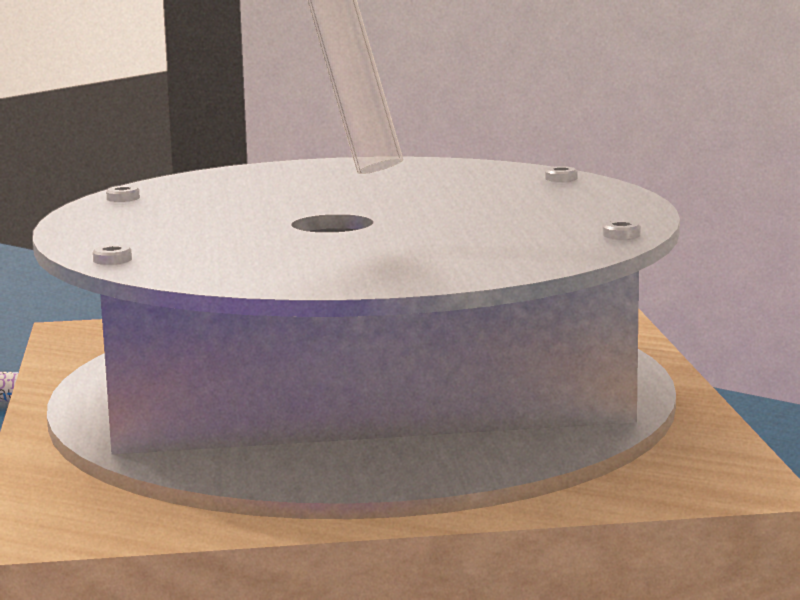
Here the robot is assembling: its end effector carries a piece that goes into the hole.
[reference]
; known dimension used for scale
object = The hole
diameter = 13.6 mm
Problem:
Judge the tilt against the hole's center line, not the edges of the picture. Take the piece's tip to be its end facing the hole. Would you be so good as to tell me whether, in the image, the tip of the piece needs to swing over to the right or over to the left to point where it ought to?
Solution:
It needs to swing 14° over to the left.
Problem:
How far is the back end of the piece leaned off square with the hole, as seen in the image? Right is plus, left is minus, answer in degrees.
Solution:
-14°
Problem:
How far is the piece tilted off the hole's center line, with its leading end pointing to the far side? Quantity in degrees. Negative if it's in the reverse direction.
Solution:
-22
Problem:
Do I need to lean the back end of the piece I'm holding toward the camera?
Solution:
Yes.
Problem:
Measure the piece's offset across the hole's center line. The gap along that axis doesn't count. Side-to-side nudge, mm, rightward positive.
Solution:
-8 mm
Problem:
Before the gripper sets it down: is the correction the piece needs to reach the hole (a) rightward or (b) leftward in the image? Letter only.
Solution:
b
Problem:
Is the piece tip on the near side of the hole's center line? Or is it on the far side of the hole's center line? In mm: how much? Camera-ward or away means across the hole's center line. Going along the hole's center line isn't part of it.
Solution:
15 mm to the near side
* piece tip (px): (380, 166)
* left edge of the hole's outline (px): (291, 224)
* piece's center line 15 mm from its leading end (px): (353, 74)
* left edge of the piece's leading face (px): (357, 172)
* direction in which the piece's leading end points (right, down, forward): [0.28, 0.95, -0.11]
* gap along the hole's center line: 12 mm
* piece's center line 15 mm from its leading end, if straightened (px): (377, 68)
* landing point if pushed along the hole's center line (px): (382, 243)
